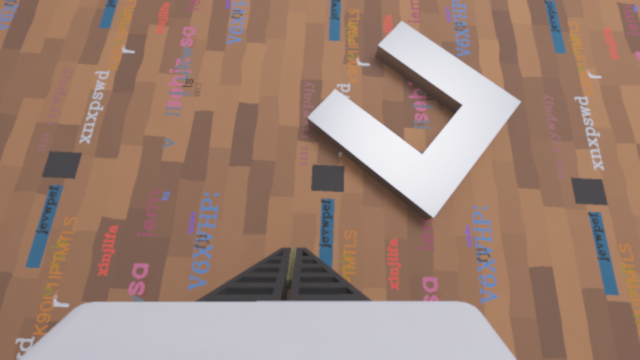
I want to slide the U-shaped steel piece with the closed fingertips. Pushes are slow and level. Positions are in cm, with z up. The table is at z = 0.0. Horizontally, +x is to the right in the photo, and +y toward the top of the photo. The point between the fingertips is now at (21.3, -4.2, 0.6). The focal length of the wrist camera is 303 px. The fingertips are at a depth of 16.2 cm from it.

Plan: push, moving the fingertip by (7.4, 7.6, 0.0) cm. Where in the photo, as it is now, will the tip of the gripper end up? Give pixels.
(417, 124)

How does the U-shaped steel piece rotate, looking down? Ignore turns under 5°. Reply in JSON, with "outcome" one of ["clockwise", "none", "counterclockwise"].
{"outcome": "none"}
